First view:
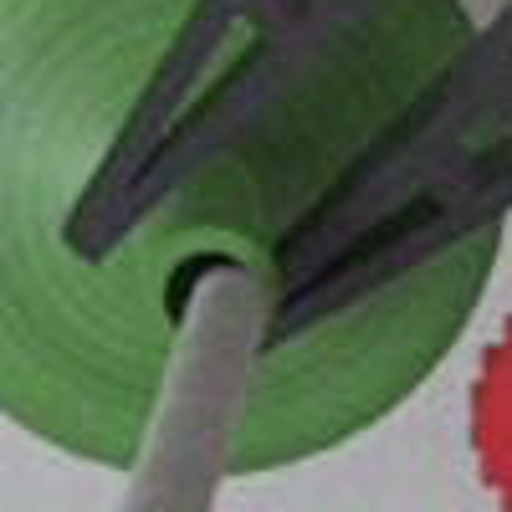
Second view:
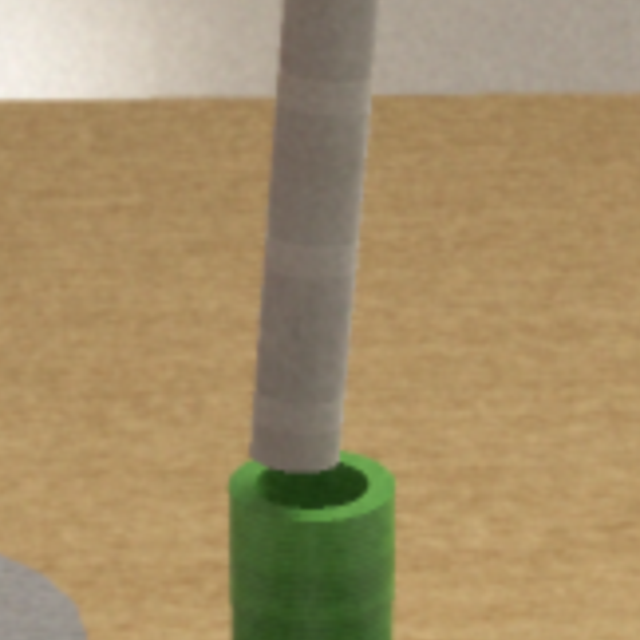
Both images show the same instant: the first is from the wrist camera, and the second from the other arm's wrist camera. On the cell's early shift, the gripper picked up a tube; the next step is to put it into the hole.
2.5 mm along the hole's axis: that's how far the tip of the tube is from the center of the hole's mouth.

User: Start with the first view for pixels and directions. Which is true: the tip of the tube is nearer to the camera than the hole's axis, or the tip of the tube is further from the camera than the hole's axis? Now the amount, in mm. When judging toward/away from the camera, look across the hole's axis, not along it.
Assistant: 0.2 mm further
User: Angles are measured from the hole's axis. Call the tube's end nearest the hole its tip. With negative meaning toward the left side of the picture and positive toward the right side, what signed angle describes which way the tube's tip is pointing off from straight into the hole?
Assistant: +7°
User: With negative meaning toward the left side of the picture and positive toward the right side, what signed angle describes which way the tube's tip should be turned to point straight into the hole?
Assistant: -7°
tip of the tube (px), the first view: (229, 304)
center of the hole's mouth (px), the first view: (209, 295)
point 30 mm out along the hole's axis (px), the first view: (220, 402)
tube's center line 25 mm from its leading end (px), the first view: (201, 395)
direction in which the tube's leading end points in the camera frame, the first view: [0.14, -0.36, 0.92]
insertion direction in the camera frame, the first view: [0.03, -0.36, 0.93]
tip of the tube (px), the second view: (294, 456)
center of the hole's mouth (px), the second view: (312, 483)
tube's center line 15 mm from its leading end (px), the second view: (312, 238)
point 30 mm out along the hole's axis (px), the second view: (312, 48)
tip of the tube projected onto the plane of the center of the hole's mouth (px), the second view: (294, 490)
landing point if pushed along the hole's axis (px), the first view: (228, 296)
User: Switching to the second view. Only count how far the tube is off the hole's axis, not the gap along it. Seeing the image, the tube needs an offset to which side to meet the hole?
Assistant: The right
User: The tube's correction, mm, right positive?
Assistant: 1.2 mm
